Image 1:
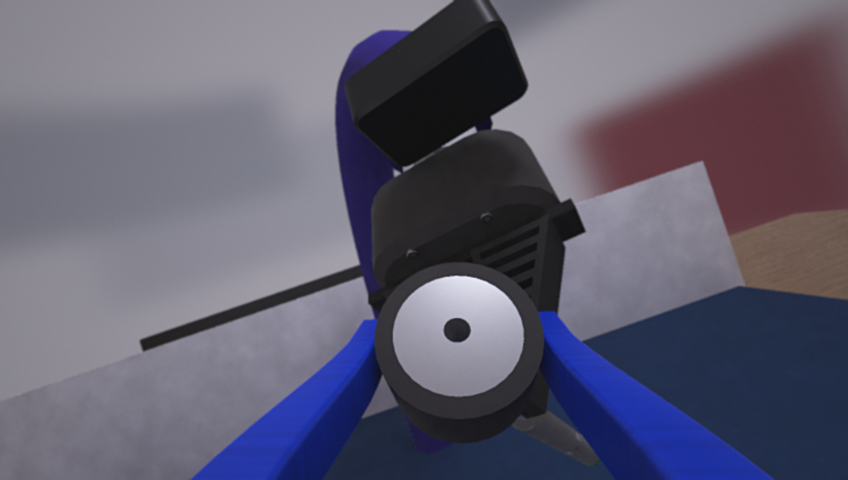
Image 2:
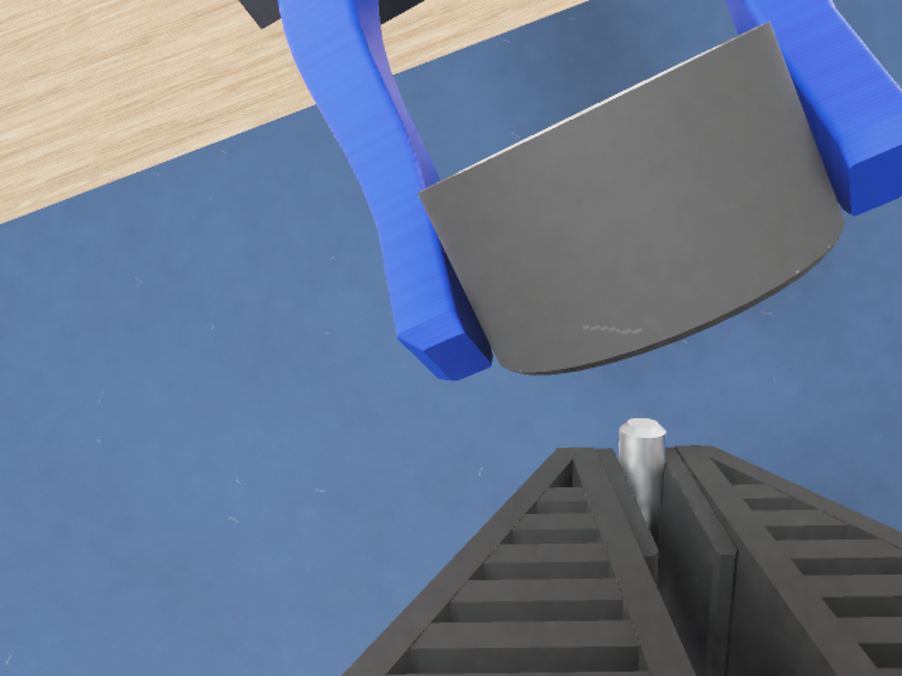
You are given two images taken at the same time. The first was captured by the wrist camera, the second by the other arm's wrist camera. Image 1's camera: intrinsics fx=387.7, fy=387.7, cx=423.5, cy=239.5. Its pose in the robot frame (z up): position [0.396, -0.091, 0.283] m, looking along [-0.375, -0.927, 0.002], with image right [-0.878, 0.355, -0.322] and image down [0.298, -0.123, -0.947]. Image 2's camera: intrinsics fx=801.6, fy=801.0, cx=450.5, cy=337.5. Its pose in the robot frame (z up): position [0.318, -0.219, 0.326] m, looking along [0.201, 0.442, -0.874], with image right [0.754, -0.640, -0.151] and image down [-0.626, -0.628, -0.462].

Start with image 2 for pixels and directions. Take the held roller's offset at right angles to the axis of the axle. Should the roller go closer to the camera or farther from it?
Farther

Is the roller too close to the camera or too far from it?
Too close

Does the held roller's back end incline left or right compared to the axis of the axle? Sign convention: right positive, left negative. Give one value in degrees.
-24.5

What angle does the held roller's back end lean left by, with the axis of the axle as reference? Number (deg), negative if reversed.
24.5

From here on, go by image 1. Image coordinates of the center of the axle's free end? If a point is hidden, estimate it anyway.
(488, 391)

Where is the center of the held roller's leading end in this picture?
(460, 365)

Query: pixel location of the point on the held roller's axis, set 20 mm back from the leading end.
(457, 333)

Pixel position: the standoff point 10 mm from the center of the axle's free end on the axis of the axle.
(474, 382)

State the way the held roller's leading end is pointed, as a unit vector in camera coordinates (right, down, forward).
[0.10, 0.64, 0.76]

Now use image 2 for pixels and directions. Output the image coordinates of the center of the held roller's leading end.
(660, 293)

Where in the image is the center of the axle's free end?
(642, 422)

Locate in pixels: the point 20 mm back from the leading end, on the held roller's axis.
(588, 126)

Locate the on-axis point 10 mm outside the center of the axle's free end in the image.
(646, 342)

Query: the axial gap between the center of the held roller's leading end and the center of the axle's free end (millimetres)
16.4 mm

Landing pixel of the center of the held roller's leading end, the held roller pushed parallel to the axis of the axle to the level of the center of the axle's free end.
(653, 432)

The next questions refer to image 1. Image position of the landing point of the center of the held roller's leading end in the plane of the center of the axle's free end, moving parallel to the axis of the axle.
(484, 381)

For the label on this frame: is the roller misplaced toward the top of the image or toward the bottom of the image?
Top

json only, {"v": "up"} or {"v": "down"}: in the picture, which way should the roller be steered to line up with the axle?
{"v": "down"}

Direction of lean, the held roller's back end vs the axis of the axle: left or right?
Right

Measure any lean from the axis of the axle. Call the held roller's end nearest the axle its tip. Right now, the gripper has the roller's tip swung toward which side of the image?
Left
